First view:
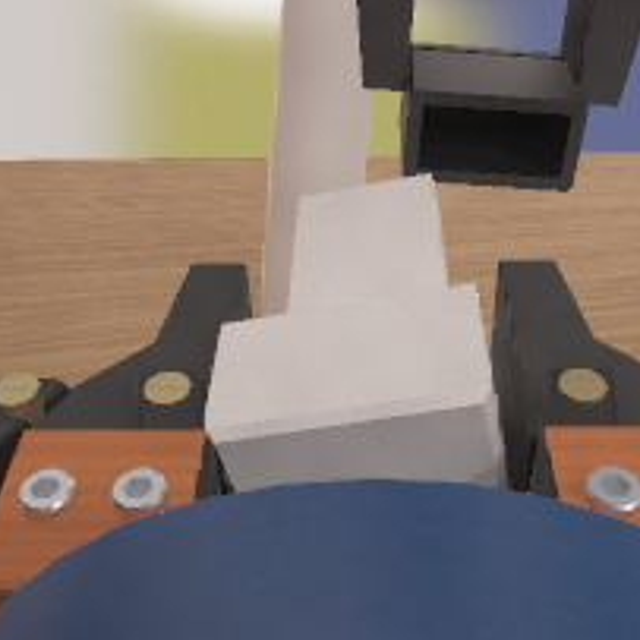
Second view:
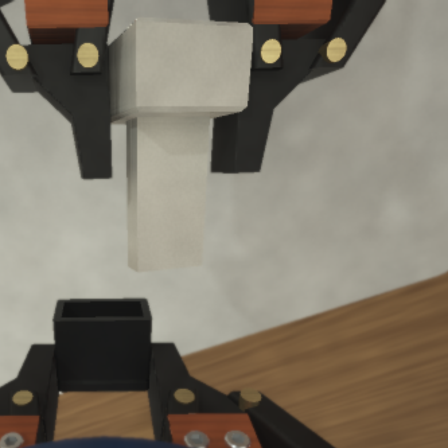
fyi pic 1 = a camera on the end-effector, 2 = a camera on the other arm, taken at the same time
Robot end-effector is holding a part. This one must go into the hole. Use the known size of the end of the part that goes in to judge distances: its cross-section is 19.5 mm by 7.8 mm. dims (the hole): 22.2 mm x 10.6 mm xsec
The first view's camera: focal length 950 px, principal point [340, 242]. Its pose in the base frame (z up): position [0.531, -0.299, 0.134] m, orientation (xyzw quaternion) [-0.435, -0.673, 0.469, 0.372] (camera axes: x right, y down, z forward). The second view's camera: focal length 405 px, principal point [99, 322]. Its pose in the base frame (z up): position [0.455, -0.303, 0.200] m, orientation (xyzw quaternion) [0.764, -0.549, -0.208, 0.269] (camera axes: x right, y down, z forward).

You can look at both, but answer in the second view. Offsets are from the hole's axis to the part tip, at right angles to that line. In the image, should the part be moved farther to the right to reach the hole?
No

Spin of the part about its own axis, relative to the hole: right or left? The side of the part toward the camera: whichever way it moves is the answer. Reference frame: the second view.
right

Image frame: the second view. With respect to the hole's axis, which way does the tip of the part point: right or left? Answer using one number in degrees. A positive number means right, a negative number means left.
1.8

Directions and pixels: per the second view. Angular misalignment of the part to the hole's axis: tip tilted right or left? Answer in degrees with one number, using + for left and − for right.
-1.8

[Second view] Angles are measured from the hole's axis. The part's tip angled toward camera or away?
toward

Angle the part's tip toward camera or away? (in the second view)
away

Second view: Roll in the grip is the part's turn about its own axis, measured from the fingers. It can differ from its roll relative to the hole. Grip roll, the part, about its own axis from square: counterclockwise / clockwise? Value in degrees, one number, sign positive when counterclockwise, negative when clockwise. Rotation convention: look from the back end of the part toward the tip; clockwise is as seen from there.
11.2

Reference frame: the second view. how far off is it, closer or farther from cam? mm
farther, 9 mm

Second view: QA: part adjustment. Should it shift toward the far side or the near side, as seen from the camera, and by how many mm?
Near side, 9 mm

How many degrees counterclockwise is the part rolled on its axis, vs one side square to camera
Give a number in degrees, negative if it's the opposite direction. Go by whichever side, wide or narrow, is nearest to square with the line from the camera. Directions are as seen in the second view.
24.8
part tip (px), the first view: [370, 207]
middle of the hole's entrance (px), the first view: [493, 142]
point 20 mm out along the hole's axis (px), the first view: [508, 202]
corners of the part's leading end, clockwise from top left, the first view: [299, 197], [431, 172], [440, 217], [312, 240]
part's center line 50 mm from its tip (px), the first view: [373, 471]
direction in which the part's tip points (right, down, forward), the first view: [0.02, -0.58, 0.82]
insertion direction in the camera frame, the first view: [0.04, -0.50, 0.87]
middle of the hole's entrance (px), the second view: [102, 308]
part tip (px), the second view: [164, 266]
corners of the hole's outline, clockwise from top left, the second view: [64, 302], [140, 301], [143, 316], [61, 317]
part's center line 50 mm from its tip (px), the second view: [168, 63]
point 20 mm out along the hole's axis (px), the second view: [101, 238]
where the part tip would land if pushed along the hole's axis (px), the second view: [162, 297]
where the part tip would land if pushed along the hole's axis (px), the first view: [370, 178]
